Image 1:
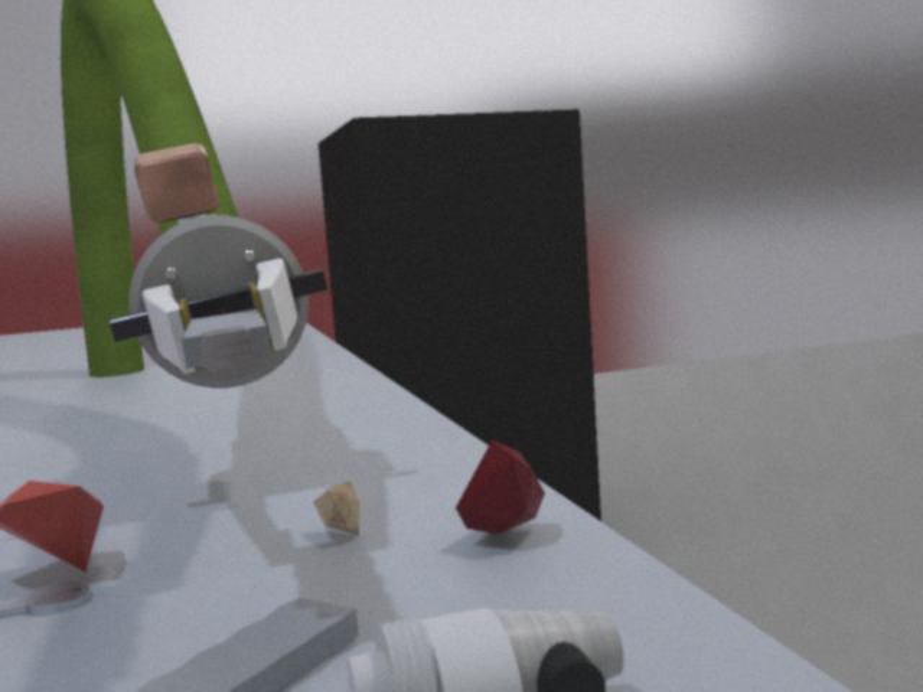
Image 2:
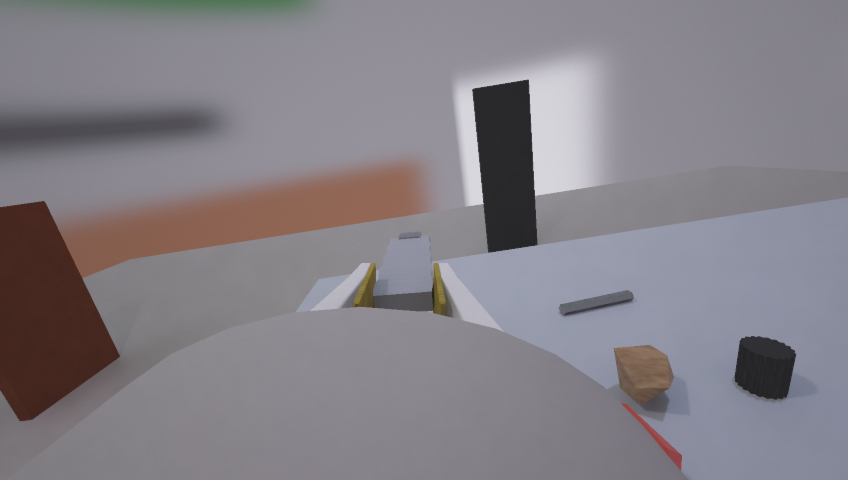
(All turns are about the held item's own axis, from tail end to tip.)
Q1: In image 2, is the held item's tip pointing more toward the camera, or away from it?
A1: Away
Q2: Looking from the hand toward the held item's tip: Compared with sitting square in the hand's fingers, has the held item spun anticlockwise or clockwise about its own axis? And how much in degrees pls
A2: 5.3 deg anticlockwise
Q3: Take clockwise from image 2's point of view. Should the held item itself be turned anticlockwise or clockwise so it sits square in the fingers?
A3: Clockwise
